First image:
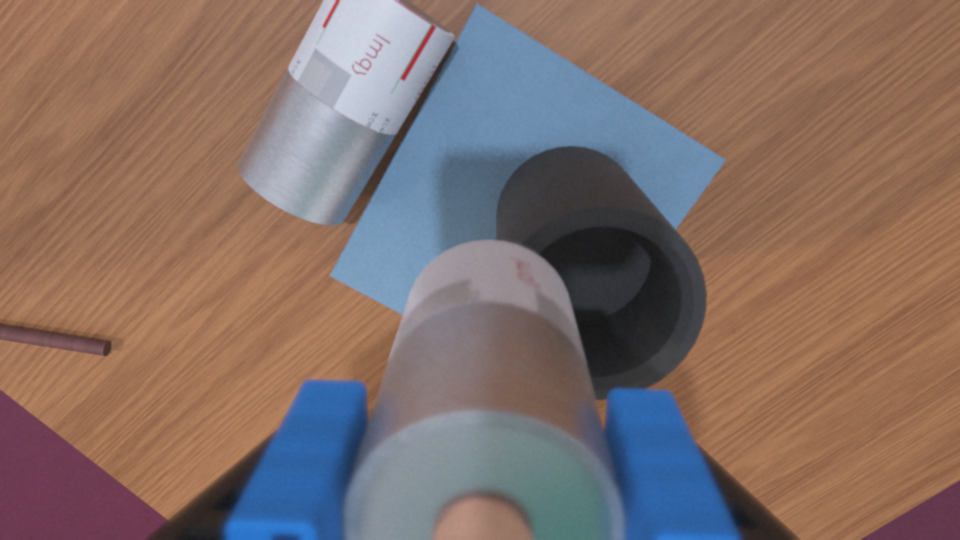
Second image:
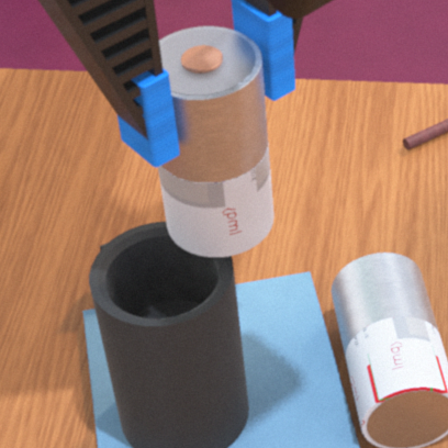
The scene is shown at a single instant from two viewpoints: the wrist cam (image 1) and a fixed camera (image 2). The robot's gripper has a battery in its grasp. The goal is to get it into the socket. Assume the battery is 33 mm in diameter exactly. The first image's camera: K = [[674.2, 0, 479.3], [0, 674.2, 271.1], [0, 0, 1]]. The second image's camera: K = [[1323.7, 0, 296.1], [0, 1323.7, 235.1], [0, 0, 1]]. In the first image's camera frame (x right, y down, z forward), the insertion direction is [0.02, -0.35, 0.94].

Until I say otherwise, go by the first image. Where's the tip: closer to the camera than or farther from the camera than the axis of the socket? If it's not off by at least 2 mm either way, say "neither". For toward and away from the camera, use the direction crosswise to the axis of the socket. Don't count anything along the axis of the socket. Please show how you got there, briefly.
The first image: tip at [488, 317], socket at [600, 308]
The second image: tip at [220, 219], socket at [161, 271]
Let g be the gap along the axis, d the offset away from the first image's camera, and s the offset to the right in the first image
s ≈ -22.8 mm
In the first image it looks -5.5 mm out along the axis: 0.42 g + 0.89 d + 0.17 s = -5.5
In the second image it looks 12.8 mm out along the axis: 0.7 g + 0.54 d - 0.47 s = 12.8
Solving: g = 6.9 mm, d = -5.1 mm
Final answer: Closer
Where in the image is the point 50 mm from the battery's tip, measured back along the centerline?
[484, 475]
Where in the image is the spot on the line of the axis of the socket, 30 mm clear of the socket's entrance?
[626, 380]
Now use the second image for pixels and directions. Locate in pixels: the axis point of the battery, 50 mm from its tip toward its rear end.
[205, 92]
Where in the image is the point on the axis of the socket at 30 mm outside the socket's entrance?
[149, 199]
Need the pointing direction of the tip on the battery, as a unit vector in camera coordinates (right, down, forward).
[0.04, 0.71, 0.70]
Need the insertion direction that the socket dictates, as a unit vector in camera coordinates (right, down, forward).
[0.04, 0.71, 0.70]
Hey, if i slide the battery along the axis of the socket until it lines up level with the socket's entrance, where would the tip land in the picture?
[222, 235]
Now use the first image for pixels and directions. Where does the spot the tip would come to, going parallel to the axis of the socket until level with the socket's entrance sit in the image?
[489, 304]
